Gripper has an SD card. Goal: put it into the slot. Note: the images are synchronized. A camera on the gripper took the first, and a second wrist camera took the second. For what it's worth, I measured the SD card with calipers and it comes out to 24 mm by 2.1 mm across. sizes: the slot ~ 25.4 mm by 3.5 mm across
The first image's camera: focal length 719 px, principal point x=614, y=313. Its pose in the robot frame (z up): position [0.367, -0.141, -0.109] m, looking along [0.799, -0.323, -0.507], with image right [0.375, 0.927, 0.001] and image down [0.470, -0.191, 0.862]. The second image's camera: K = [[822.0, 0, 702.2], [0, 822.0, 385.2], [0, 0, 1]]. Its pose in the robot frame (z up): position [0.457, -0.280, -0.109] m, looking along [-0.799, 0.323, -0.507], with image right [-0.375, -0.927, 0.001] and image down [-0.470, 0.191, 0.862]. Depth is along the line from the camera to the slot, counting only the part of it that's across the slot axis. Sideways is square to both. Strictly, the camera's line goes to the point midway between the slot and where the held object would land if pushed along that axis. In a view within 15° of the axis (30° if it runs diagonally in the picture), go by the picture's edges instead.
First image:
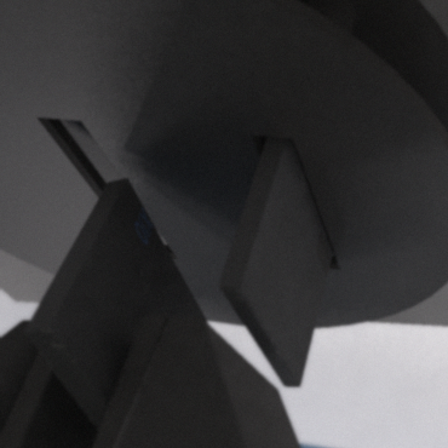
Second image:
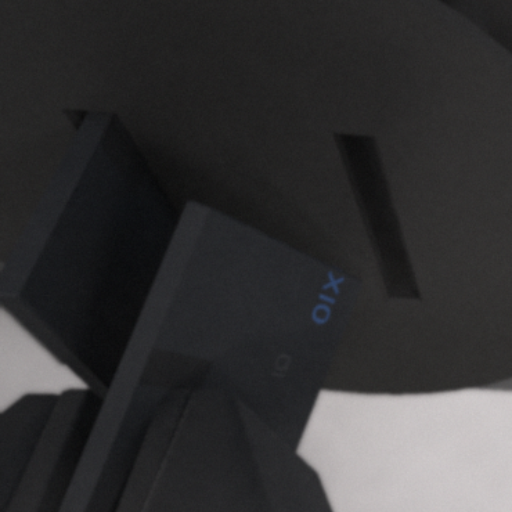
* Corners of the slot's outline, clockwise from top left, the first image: x=44, y=121, x=78, y=124, x=172, y=256, x=146, y=254

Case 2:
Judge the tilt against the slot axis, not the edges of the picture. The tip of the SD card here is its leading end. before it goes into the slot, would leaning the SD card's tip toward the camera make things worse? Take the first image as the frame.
no

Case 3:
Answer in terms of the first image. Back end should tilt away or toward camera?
away
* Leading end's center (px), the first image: x=167, y=266

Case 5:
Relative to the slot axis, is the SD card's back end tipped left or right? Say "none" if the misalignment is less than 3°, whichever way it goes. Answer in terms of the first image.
none

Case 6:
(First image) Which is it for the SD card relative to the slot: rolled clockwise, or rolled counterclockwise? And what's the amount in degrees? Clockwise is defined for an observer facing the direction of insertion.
9° counterclockwise

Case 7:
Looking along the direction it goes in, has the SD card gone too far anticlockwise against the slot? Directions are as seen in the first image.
Yes
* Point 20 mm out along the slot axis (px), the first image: x=52, y=338
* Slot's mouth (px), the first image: x=116, y=197
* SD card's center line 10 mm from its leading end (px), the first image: x=153, y=307
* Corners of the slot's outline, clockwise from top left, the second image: x=331, y=137, x=370, y=140, x=418, y=303, x=388, y=301
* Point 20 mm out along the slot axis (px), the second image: x=337, y=396
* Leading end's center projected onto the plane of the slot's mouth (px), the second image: x=306, y=194

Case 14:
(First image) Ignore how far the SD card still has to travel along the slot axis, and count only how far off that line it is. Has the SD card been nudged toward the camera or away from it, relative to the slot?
Away from it

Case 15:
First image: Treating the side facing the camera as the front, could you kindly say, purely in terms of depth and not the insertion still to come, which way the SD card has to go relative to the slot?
Toward the front
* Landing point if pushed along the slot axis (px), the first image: x=183, y=223
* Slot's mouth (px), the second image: x=380, y=230
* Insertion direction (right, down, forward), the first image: [0.00, -0.86, 0.51]
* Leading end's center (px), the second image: x=289, y=246

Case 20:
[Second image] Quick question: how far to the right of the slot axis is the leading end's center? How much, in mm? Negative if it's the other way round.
-7.5

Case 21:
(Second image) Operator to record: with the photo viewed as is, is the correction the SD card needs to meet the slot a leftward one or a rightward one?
Rightward

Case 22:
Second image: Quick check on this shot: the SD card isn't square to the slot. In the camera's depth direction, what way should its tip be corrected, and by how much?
Away from the camera, 31°

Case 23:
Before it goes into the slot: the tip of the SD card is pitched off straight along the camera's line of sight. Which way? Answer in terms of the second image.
Toward the lens
